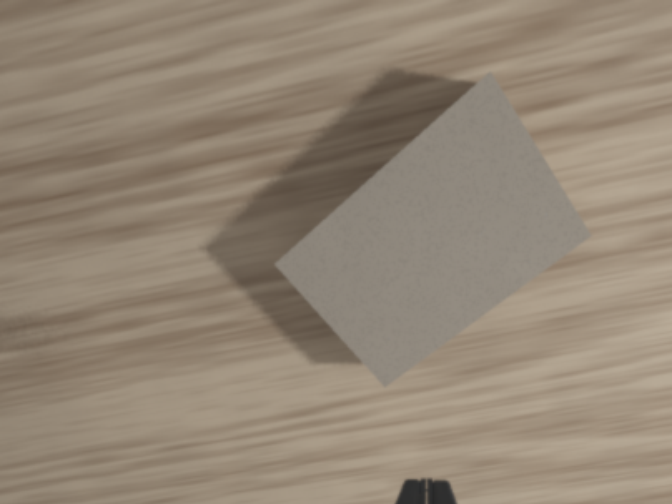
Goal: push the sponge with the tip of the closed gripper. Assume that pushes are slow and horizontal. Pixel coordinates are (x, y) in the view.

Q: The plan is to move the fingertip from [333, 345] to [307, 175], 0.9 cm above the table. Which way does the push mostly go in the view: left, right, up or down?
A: up

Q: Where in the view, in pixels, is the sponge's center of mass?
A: [430, 244]

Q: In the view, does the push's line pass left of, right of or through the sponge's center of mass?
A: Left of it

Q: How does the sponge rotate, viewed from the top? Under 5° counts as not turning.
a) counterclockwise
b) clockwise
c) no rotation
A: b
